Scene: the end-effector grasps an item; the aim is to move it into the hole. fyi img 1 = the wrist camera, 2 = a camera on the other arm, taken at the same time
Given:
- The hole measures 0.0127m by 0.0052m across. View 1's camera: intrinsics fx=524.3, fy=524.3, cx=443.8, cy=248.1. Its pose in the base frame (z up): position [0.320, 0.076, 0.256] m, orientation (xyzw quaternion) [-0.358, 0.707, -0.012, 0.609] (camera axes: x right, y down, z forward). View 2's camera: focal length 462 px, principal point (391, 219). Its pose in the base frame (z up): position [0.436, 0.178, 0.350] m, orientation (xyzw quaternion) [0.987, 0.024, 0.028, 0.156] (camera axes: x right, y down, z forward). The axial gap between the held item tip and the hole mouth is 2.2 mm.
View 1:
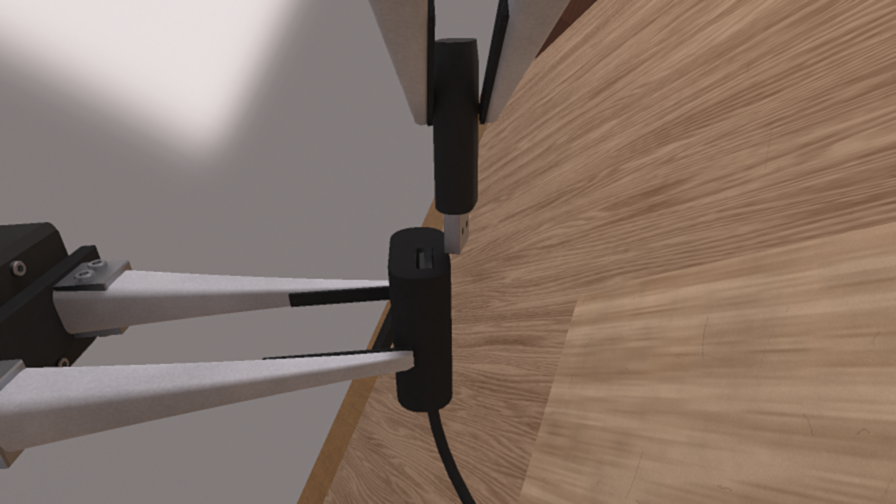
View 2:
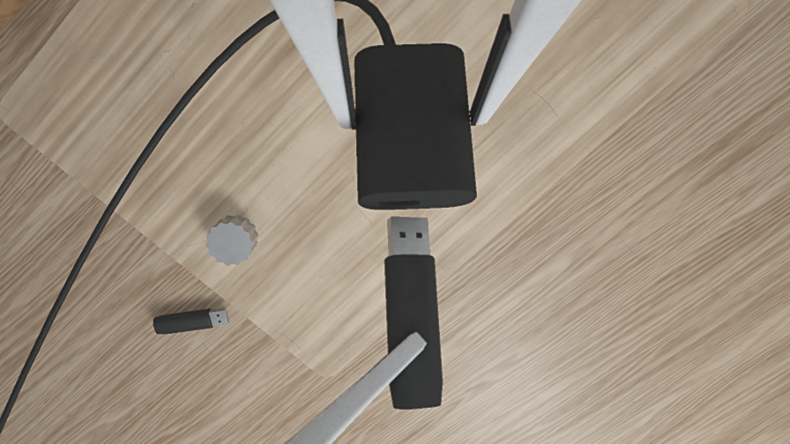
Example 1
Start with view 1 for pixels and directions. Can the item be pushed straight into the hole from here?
No. Turn the item 17.6° counterclockwise, as seen from its rear end. Move the item 9.1 mm left and 3.0 mm closer to the camera. Then guide it straight in.

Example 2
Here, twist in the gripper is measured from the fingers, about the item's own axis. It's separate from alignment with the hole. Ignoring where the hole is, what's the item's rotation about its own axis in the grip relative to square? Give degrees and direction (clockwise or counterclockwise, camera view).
17.6° clockwise

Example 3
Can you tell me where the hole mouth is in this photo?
(425, 257)

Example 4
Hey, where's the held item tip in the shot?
(457, 245)

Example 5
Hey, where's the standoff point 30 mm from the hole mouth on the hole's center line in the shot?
(421, 152)

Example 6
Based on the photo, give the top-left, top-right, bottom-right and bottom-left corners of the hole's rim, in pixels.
(415, 248), (433, 247), (435, 267), (415, 268)

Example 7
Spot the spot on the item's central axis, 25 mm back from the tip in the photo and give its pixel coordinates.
(456, 158)

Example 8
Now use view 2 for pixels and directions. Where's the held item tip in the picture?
(407, 218)

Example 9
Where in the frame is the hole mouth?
(399, 203)

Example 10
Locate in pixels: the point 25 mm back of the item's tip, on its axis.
(411, 300)

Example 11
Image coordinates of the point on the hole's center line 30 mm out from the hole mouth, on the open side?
(404, 309)

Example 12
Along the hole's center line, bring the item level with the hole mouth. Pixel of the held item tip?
(407, 211)

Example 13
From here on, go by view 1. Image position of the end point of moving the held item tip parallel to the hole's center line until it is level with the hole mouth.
(457, 252)
